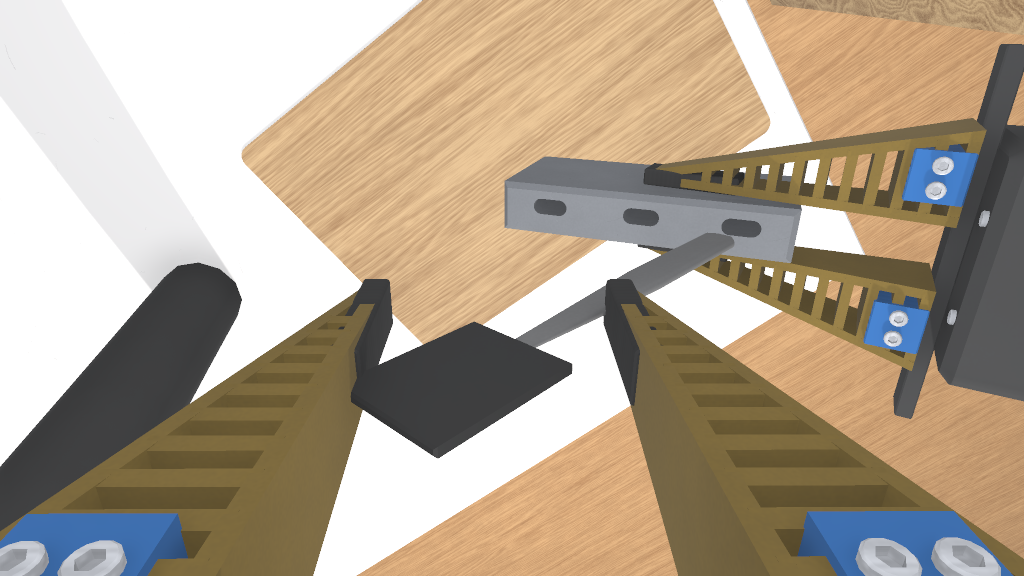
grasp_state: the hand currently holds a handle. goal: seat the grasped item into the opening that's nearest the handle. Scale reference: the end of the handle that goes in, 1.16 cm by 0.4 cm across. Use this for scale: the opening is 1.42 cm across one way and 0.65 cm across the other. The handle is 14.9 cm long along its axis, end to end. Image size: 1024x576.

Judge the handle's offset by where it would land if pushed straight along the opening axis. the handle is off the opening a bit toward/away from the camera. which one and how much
toward, 1 mm

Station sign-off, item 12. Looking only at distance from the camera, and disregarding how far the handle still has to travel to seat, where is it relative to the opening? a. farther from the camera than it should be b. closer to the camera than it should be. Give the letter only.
b

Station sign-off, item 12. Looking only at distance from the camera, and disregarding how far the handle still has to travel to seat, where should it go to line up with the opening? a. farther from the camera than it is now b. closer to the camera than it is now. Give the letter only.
a

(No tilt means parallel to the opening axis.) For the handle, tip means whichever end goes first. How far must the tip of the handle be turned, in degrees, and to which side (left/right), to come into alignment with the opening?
21 degrees, left

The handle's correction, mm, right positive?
6 mm
